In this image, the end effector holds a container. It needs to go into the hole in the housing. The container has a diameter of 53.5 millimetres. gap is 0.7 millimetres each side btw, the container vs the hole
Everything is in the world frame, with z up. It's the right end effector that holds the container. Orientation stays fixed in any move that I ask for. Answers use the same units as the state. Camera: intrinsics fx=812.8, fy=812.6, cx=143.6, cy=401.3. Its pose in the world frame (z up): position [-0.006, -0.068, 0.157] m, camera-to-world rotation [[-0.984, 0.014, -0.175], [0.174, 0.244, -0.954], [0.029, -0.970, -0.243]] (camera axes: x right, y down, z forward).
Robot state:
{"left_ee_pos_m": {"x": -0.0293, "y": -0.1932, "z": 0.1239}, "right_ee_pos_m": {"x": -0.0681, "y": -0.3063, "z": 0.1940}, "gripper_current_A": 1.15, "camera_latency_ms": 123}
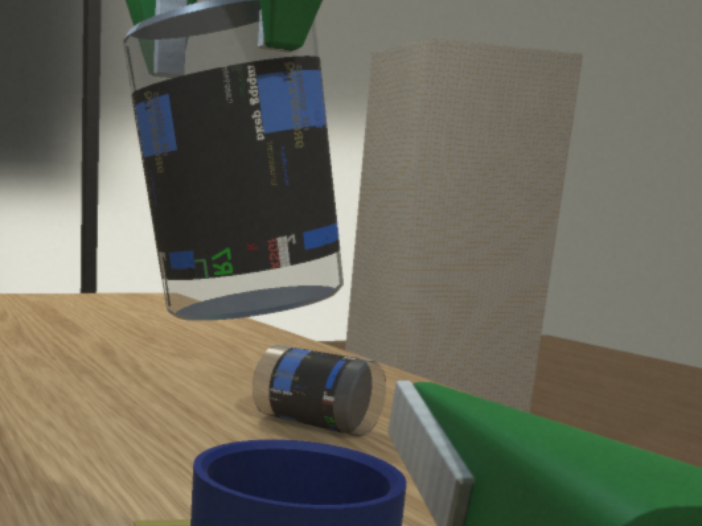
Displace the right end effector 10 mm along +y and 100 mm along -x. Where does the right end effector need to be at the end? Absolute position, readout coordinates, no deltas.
{"x": -0.1681, "y": -0.2963, "z": 0.1940}
